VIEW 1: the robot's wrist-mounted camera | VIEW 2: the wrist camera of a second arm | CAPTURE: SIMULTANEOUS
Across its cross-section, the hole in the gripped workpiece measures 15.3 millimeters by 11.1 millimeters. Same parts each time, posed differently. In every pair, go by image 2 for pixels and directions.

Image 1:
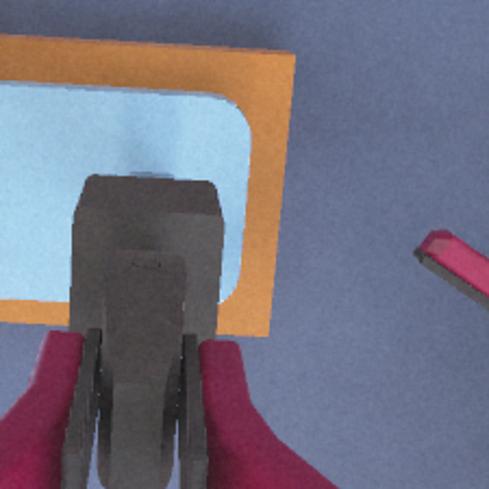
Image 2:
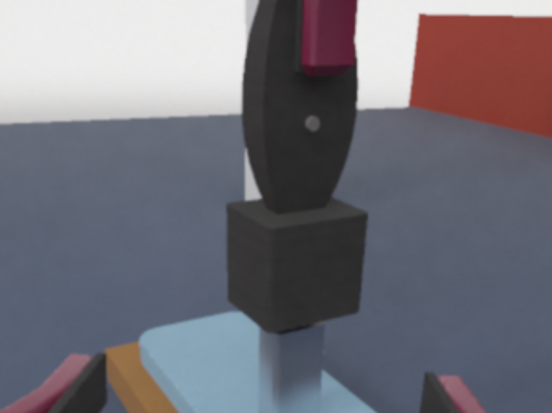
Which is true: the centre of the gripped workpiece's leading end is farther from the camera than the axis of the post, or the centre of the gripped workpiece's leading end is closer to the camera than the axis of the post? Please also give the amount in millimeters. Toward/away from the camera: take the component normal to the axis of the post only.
0.0 mm

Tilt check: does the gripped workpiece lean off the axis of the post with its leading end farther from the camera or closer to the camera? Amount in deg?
0 deg

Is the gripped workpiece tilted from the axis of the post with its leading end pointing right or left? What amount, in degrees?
0 deg

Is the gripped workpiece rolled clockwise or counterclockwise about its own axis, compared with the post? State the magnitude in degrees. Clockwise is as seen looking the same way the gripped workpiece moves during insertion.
0 deg

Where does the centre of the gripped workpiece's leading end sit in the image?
(292, 306)

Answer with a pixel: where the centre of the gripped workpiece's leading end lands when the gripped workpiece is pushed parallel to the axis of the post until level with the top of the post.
(291, 321)

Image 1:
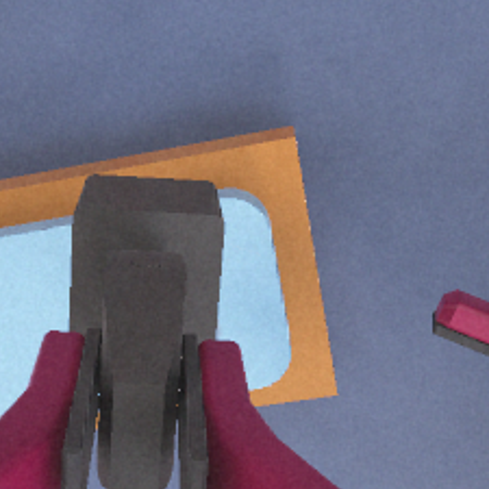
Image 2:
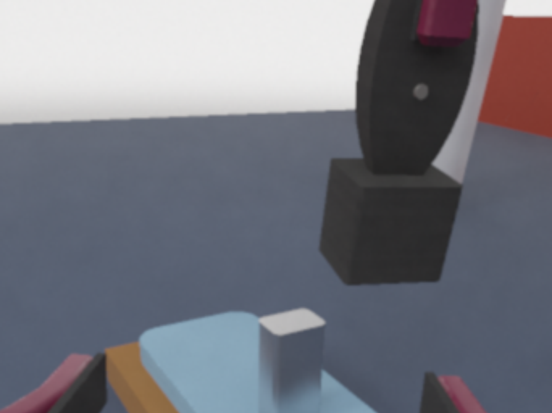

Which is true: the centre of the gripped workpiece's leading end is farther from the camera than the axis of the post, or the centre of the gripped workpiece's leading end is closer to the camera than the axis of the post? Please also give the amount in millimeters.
Farther, 15.3 mm

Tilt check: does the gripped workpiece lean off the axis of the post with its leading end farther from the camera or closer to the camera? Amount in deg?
Farther, 4 deg

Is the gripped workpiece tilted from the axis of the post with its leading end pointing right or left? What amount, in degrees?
Left, 4 deg

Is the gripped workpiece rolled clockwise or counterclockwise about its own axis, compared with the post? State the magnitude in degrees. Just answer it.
Clockwise, 15 deg

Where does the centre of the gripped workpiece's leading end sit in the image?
(377, 265)

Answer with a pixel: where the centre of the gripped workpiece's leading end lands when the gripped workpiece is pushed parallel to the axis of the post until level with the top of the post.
(373, 302)

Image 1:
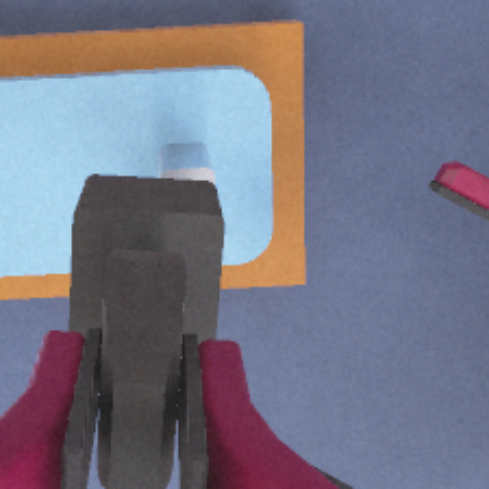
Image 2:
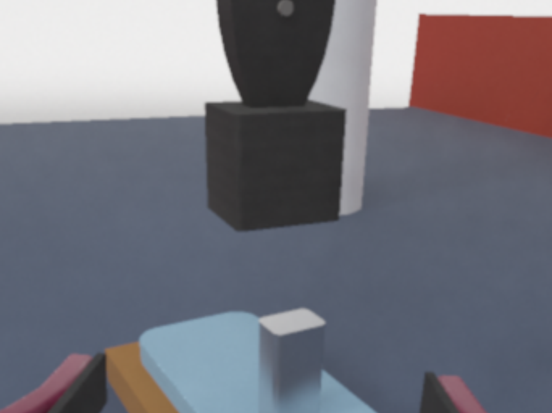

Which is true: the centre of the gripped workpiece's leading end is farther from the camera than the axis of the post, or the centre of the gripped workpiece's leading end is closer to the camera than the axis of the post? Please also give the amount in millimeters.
Farther, 6.0 mm

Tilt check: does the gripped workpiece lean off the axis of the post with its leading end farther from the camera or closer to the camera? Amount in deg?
0 deg

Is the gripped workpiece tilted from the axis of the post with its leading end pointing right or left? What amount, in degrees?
0 deg

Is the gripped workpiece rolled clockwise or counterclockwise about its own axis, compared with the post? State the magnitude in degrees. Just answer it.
Clockwise, 6 deg

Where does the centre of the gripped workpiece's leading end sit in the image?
(272, 214)

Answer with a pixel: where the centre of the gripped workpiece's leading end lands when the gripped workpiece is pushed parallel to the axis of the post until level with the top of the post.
(270, 310)

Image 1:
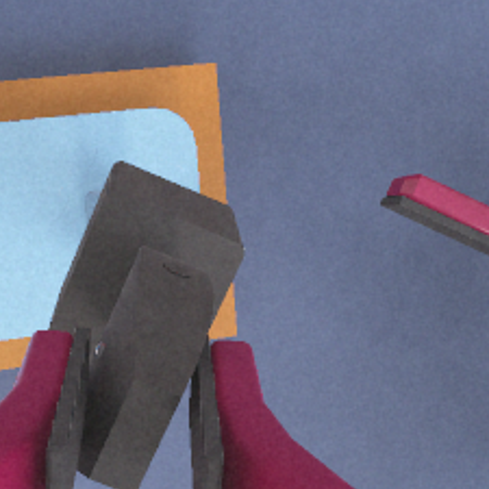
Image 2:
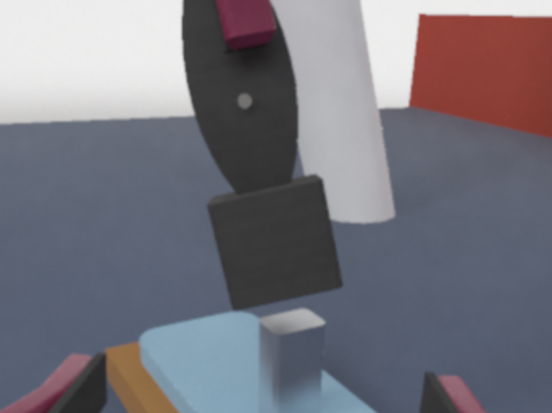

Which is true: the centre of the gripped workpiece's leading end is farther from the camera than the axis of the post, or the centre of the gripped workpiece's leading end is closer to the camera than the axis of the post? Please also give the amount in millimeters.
Farther, 0.8 mm

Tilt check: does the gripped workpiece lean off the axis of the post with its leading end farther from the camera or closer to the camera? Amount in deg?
Closer, 9 deg

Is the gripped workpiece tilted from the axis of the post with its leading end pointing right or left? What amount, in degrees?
Right, 14 deg

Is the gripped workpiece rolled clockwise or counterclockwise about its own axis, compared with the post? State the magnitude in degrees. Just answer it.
Clockwise, 28 deg

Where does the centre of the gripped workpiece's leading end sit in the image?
(286, 288)

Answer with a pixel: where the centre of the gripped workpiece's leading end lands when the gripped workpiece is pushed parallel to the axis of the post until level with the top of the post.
(285, 319)

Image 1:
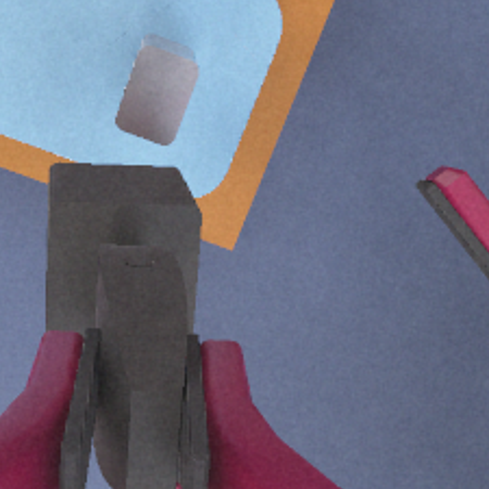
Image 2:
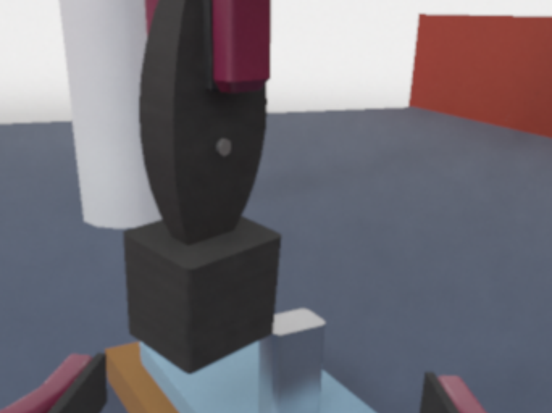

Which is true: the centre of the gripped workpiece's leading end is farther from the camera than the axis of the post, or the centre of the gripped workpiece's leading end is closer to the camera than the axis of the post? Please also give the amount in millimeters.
Closer, 12.7 mm

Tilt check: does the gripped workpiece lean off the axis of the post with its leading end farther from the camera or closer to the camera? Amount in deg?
Farther, 6 deg

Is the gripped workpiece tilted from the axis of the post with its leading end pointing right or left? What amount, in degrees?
Left, 3 deg

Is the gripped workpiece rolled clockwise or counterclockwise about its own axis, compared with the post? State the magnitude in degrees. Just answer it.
Counterclockwise, 17 deg

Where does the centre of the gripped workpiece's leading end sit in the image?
(202, 332)

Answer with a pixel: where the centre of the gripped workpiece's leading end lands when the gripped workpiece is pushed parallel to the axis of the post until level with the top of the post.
(202, 344)

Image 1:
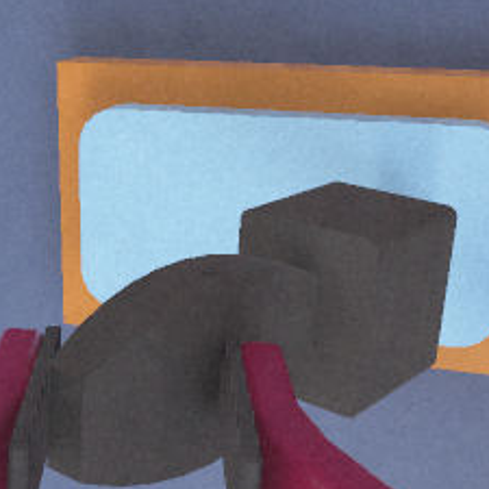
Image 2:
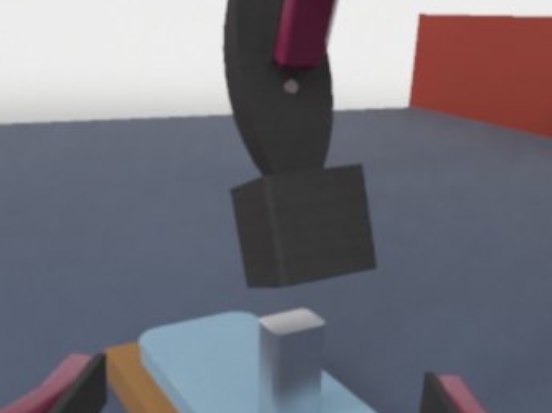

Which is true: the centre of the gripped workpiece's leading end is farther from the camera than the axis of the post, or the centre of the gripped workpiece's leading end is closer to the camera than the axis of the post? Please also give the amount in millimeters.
Farther, 2.7 mm

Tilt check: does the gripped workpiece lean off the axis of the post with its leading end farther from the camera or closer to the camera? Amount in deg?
Closer, 18 deg

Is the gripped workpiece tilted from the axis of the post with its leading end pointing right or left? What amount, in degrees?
Right, 12 deg

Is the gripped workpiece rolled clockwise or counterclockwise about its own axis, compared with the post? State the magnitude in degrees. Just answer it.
Clockwise, 3 deg

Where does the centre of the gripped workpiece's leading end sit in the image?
(310, 278)

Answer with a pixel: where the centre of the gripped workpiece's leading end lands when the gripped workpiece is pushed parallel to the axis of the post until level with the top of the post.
(308, 317)
